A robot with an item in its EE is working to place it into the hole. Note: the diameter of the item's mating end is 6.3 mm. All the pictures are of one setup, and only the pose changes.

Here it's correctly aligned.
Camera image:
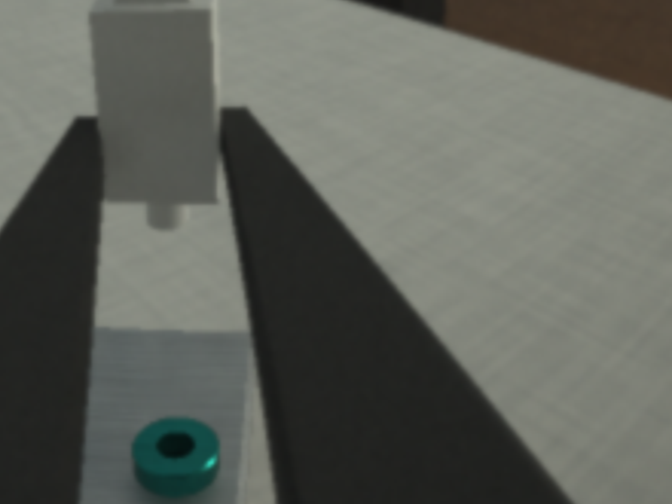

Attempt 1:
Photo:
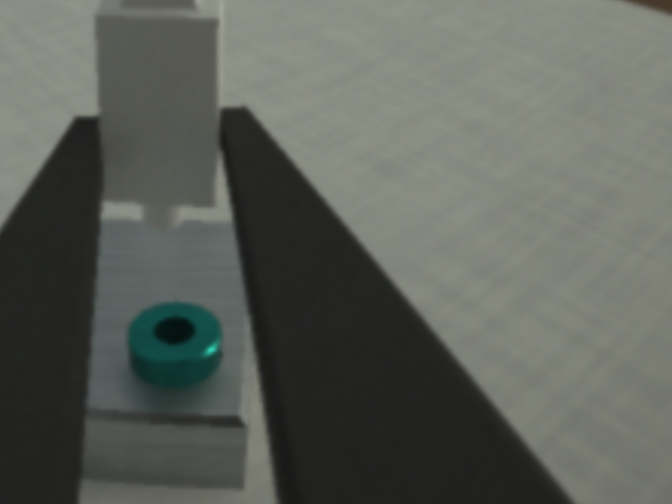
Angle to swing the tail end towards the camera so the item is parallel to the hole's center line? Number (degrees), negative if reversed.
0
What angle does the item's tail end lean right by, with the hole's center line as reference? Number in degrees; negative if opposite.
+2
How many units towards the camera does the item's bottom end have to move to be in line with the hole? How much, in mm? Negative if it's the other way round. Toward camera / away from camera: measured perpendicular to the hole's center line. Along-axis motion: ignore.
-1.2

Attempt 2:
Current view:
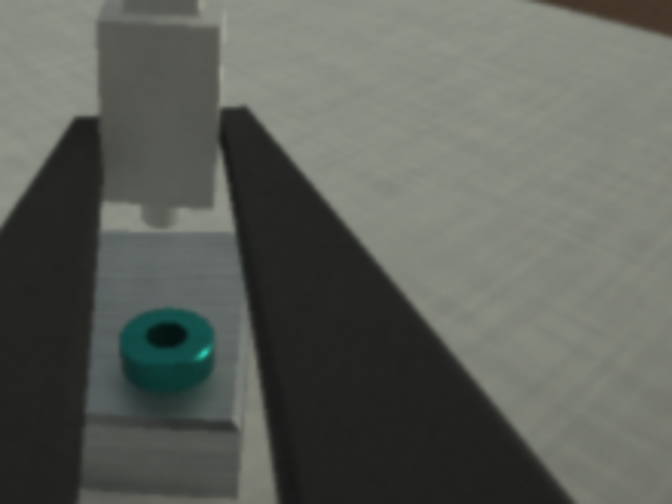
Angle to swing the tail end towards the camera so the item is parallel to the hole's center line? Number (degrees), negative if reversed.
-6
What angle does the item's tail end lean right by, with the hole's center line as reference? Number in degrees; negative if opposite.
+3
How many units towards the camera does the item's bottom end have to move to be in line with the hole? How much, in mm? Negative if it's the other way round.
0.0

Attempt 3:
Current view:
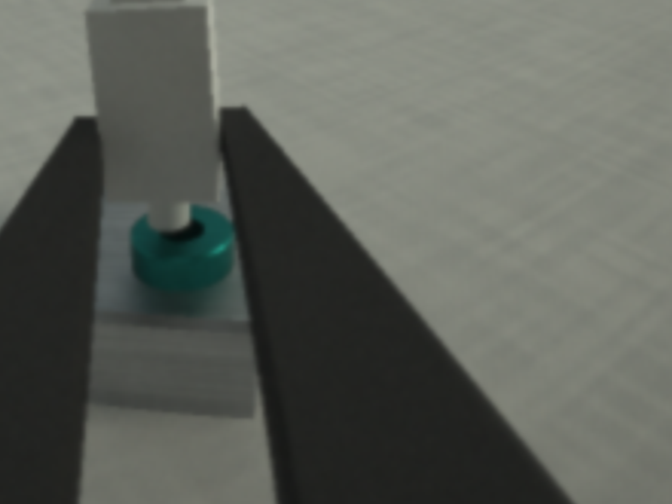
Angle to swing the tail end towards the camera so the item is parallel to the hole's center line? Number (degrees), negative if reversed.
+1
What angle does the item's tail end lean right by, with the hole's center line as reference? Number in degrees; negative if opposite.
-2
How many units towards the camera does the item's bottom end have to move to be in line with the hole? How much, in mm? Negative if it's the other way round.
-0.9

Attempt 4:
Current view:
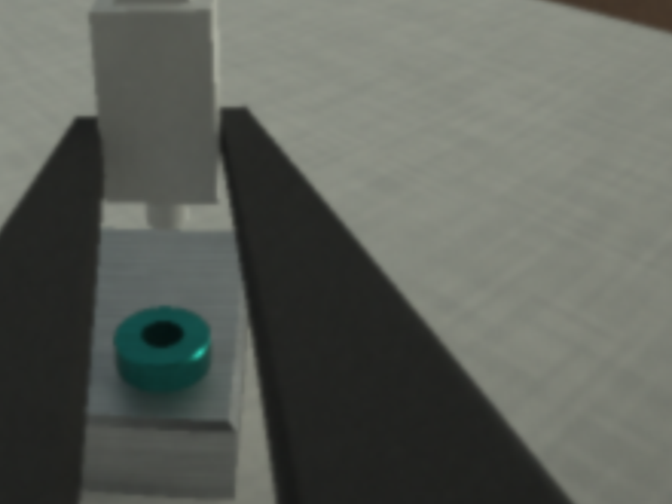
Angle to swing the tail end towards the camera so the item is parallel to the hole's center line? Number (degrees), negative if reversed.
0
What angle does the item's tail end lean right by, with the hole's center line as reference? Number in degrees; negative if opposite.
0

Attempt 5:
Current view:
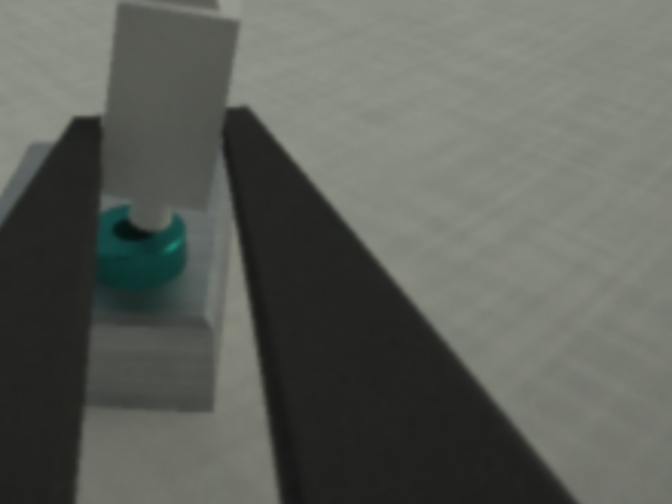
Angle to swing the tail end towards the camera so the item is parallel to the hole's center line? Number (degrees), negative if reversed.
-1
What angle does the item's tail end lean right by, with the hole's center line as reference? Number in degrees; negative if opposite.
+10
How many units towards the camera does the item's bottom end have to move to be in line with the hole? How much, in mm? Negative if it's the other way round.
-2.3

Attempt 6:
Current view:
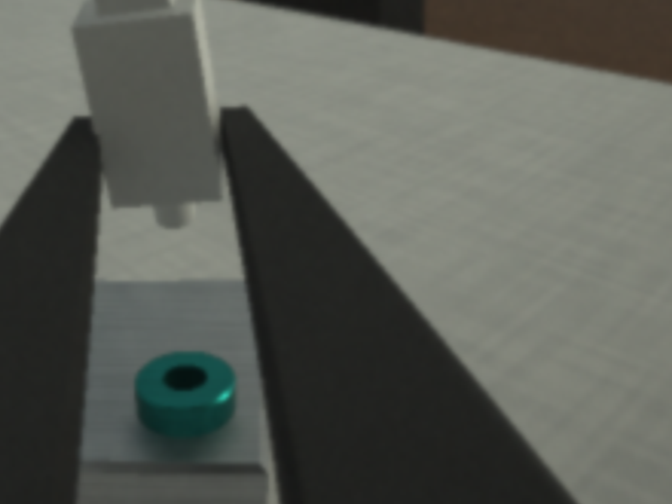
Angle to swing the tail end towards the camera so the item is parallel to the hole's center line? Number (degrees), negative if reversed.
-9
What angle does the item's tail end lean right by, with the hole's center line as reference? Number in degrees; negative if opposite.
-6
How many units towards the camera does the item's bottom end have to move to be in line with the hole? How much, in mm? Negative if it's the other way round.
+6.5

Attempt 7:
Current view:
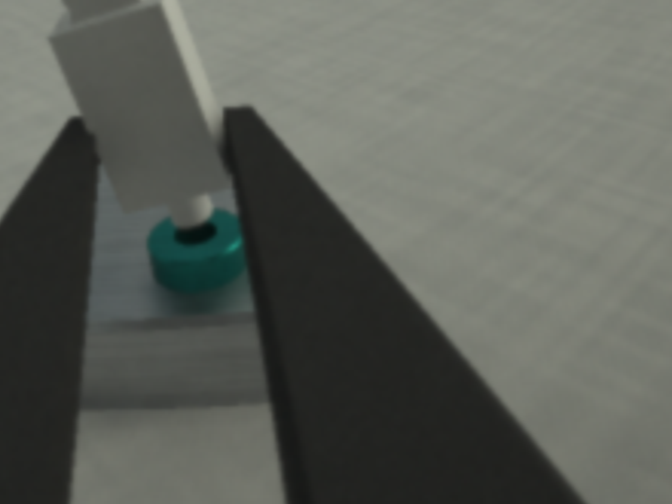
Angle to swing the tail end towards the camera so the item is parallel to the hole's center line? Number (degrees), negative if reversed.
+1
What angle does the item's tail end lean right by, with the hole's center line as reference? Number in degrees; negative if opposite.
-10
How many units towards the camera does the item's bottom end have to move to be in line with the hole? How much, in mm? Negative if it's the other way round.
-5.6
